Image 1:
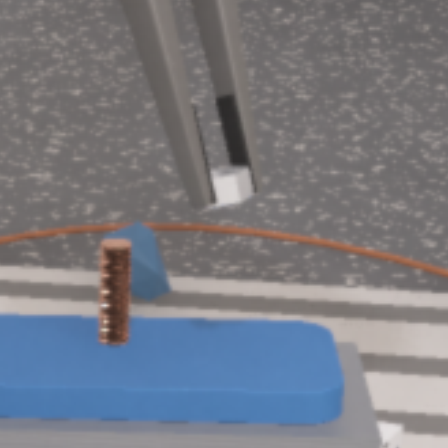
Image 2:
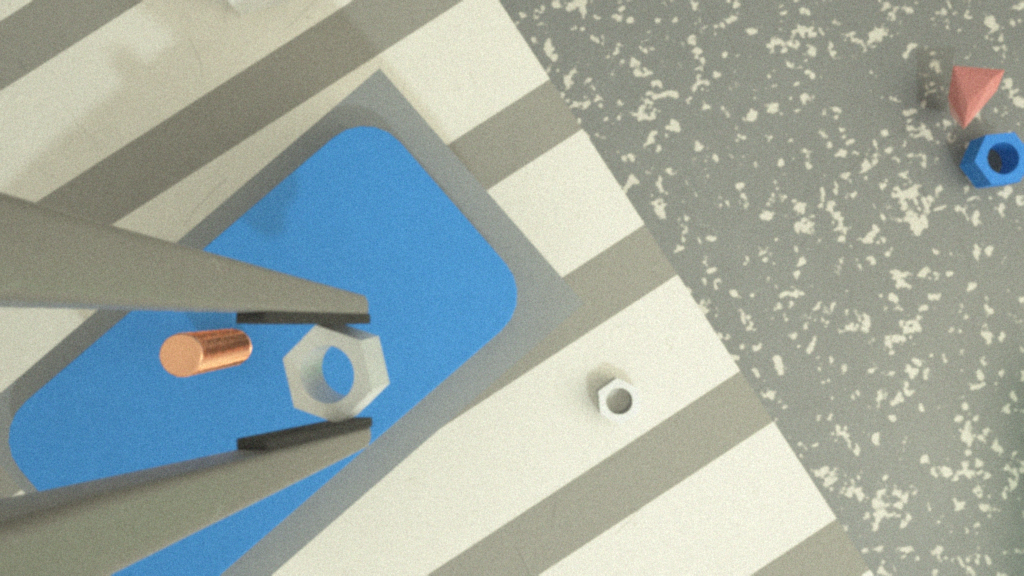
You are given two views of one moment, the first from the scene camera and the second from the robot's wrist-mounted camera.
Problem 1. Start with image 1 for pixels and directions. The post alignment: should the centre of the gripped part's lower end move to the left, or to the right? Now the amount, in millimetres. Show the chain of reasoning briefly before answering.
Leading end at [222, 201], post at [116, 242]
Gap along the axis ≈ 17.3 mm
Pushed straight on, it lands at [220, 271]
Its miss has a component of 105.0 px to the right
Scale that way ≈ 4.15 px/mm
Offset = 105.0 / 4.15 = 25.3 mm
Answer: left, 25.3 mm

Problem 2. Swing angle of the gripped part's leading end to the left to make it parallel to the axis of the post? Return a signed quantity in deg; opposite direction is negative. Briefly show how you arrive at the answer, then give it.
Leading end at [222, 201]
10 mm back along its center line: [215, 160]
If it were straight, that would be at [224, 160]
The difference has a component of 9.2 px to the left
At about 4.28 px/mm, that's 9.2 / 4.28 = 2.1 mm
Its rear end leans asin(2.1 / 10) = 12° that way, so its leading end points to the right
Answer: 12

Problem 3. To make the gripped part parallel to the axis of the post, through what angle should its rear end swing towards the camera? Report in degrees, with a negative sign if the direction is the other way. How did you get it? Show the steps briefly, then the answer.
If it were straight, the gripped part would be seen about 74° from end-on
It's seen about 80° from end-on
Its rear end leans 80 - 74 = 6° further from the camera, so its leading end points nearer to the camera
Answer: 6

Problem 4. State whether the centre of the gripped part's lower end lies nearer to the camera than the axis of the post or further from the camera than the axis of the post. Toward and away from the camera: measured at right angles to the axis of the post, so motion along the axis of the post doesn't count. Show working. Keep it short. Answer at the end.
Image 1: leading end at [222, 201], post at [116, 242]
Image 2: leading end at [347, 367], post at [180, 355]
Let g be the gap along the axis, d the offset away from image 1's camera, and s the offset to the right in image 1
s ≈ 25.3 mm
In image 1 it looks 10.2 mm out along the axis: 0.96 g + 0.28 d - 0.01 s = 10.2
In image 2 it looks 5.8 mm across the axis (down is positive): -0.86 d - 0.51 s = 5.8
Solving: g = 17.2 mm, d = -21.7 mm
Answer: nearer

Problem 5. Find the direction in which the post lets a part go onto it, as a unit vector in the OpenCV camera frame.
[-0.01, 0.94, 0.33]

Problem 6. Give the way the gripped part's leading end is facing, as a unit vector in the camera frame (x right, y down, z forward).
[0.20, 0.96, 0.21]

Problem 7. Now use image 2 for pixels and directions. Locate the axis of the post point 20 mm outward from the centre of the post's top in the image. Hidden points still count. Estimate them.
[122, 363]

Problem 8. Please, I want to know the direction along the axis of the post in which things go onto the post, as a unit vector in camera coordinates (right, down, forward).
[0.00, 0.02, 1.00]

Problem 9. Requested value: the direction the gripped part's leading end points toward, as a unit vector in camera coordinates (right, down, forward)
[0.22, -0.04, 0.97]

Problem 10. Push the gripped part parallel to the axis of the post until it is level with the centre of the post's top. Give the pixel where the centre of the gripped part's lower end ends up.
[368, 359]
